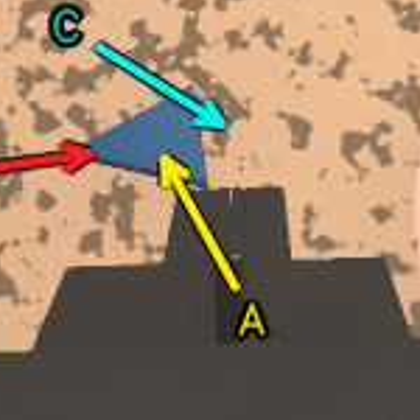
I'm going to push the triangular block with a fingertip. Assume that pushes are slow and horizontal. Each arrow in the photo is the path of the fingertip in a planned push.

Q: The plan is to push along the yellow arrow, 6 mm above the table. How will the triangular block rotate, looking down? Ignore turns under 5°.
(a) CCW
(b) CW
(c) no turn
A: a
